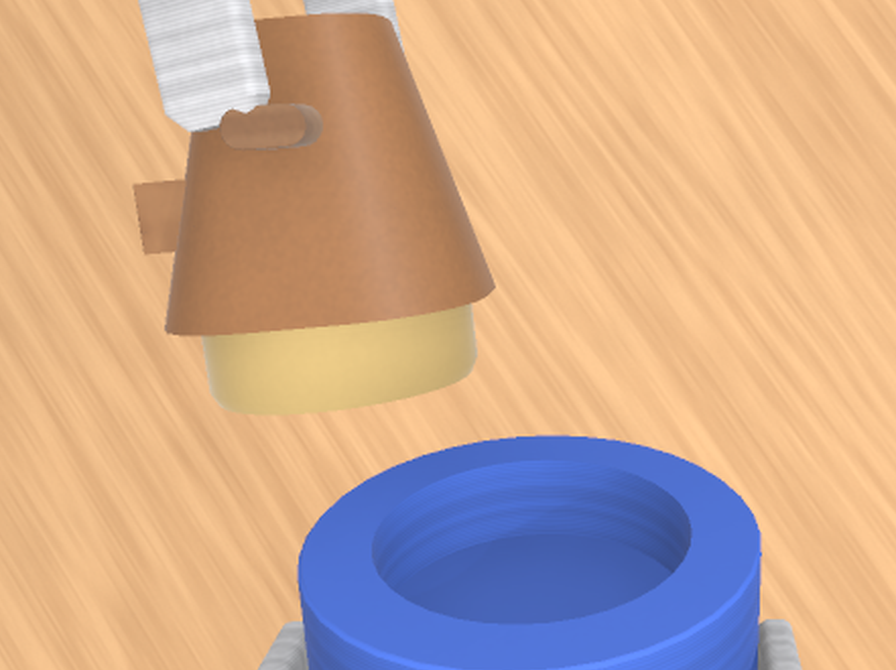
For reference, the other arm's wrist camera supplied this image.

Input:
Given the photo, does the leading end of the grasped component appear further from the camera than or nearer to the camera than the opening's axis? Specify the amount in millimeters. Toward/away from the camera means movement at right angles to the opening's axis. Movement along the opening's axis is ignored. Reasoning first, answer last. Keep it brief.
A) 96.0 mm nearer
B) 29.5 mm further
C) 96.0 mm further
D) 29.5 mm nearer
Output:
Leading end at [349, 383], opening at [533, 531]
Gap along the axis ≈ 5.0 mm
Pushed straight in, it lands at [353, 422]
Its miss has a component of 124.9 px further from the camera
Scale that way ≈ 4.23 px/mm
Offset = 124.9 / 4.23 = 29.5 mm
Final answer: B
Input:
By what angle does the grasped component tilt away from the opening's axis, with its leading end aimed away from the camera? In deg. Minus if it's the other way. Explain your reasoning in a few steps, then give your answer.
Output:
If it were straight, the grasped component would be seen about 68° from end-on
It's seen about 79° from end-on
Its rear end leans 79 - 68 = 11° further from the camera, so its leading end points nearer to the camera
Final answer: -11
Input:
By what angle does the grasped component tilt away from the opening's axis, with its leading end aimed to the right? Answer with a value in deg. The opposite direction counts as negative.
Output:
3
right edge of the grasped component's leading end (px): [472, 367]
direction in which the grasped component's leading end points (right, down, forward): [0.09, 0.98, 0.16]
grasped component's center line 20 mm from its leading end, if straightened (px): [332, 215]
